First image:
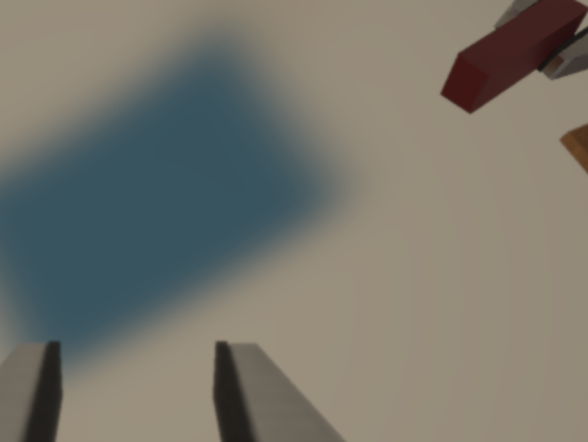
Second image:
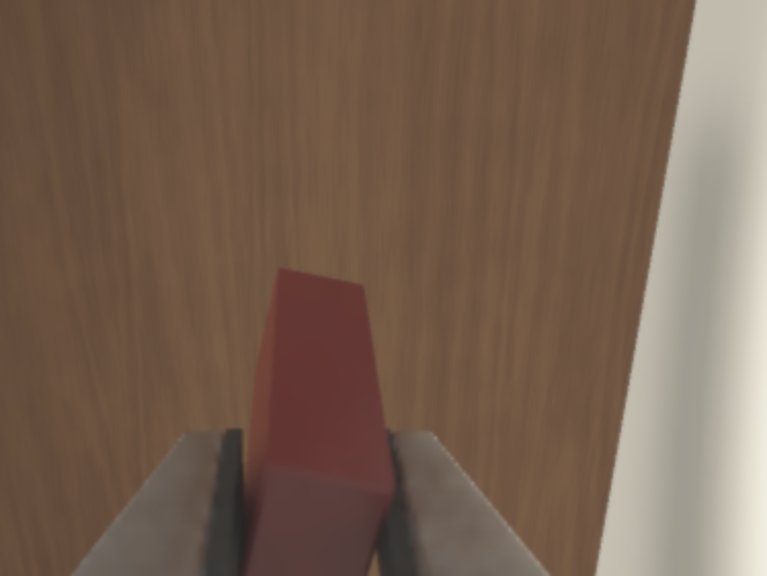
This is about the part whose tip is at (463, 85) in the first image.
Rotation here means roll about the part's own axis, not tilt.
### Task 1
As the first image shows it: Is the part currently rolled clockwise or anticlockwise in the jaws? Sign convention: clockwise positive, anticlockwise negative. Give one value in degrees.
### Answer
-12
